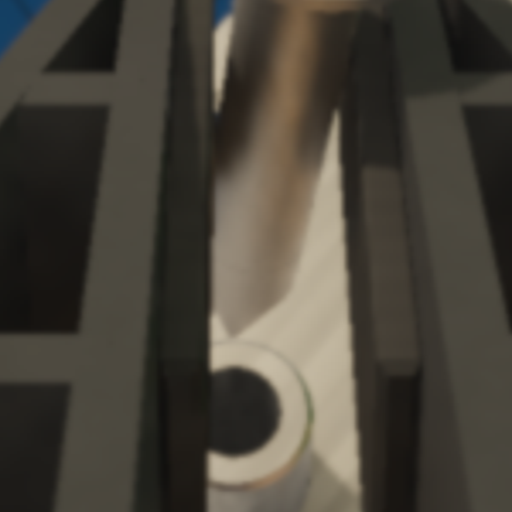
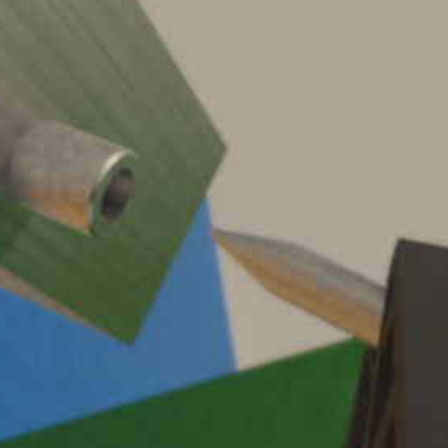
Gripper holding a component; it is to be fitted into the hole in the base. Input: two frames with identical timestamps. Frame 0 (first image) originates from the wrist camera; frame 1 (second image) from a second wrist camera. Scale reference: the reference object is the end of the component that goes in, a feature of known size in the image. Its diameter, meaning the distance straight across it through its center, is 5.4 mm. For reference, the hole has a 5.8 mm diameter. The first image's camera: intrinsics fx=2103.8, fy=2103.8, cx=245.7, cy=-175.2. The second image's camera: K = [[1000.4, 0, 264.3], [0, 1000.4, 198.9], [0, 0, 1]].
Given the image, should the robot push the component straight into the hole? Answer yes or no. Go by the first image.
No. Swing the component's tail end 5 degrees left, pivoting on its tip. Then guide it straight in.
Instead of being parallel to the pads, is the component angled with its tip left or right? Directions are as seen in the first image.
left
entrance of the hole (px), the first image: (234, 411)
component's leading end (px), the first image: (233, 331)
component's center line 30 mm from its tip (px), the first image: (290, 43)
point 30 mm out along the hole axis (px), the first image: (231, 161)
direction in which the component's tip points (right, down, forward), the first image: [-0.09, 0.61, 0.79]
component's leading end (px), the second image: (210, 231)
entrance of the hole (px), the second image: (117, 195)
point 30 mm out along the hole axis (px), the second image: (395, 306)
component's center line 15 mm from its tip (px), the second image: (347, 300)
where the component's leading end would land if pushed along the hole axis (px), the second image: (117, 194)
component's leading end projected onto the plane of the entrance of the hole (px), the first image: (234, 408)
